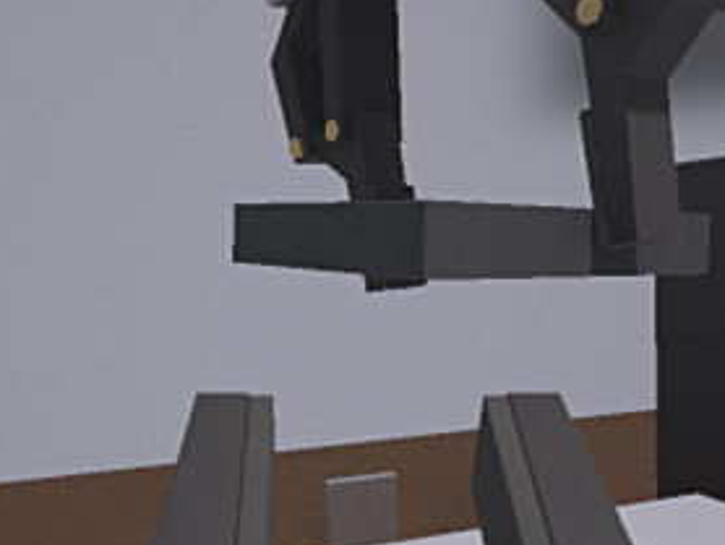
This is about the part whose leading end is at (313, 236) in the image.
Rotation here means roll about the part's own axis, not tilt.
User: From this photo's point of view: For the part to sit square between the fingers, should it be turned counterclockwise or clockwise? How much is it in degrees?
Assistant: 11° counterclockwise

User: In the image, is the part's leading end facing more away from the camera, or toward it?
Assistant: toward
